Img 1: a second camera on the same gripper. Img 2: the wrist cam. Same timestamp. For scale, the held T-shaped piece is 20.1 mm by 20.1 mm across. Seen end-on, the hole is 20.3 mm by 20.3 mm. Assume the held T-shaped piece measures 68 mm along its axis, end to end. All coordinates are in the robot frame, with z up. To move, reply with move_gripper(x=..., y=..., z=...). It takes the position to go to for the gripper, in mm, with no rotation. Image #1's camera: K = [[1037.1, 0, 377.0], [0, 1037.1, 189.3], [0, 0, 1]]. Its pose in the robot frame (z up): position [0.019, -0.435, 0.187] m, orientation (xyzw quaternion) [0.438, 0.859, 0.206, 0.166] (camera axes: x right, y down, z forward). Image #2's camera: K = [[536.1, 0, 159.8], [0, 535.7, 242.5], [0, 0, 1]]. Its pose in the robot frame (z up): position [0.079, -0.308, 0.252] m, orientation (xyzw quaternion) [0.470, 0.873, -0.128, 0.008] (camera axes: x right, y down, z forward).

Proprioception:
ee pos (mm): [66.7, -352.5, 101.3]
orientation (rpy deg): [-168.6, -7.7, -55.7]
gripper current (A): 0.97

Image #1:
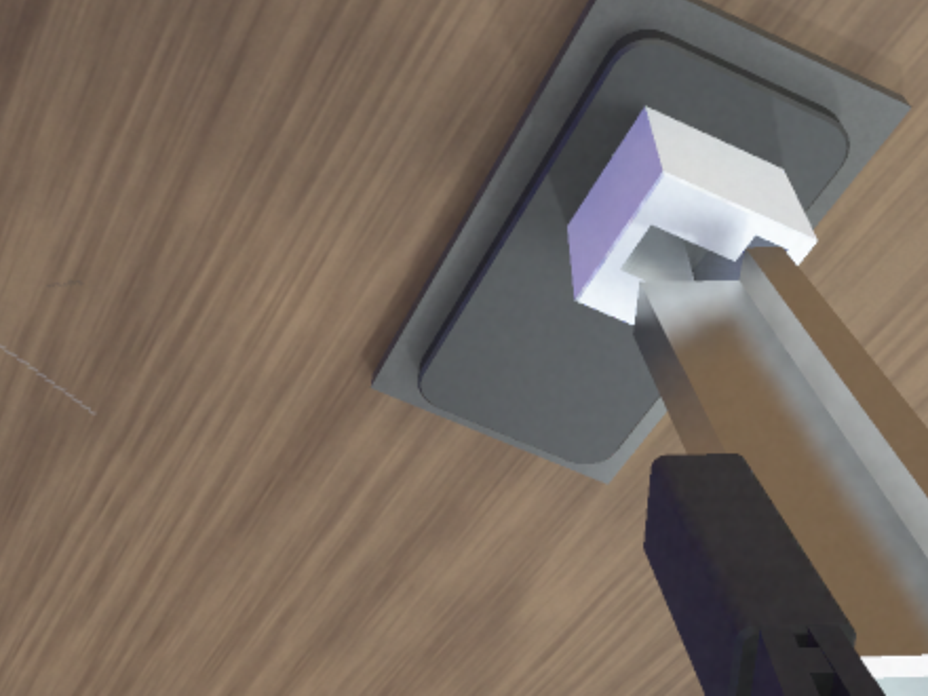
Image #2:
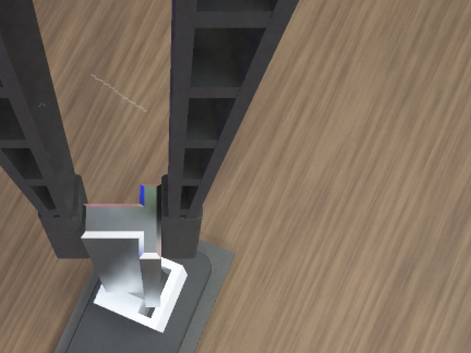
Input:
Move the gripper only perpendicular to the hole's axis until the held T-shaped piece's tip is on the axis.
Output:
move_gripper(x=66.7, y=-352.5, z=101.3)
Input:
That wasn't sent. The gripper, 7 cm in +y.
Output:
move_gripper(x=66.7, y=-282.5, z=101.3)
